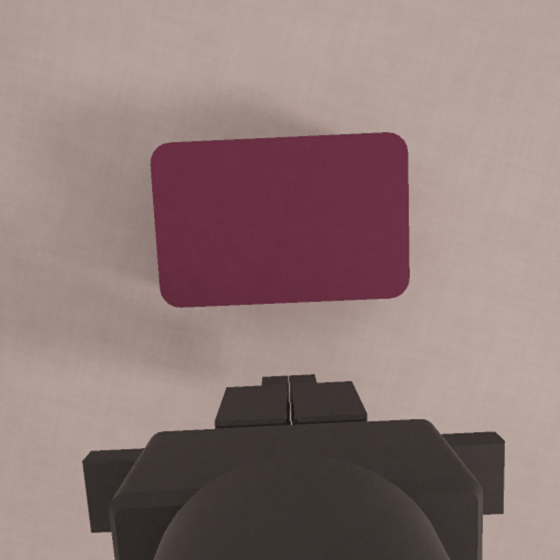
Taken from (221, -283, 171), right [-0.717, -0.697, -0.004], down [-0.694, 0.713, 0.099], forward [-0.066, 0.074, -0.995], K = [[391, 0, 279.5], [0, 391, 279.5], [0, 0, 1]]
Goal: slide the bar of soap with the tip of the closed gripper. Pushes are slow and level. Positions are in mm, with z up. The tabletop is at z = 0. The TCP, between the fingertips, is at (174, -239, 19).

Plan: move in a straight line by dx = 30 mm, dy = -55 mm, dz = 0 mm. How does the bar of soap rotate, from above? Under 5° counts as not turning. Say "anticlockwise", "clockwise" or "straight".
anticlockwise

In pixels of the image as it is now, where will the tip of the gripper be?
(334, 253)

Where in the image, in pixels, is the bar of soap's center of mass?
(281, 223)
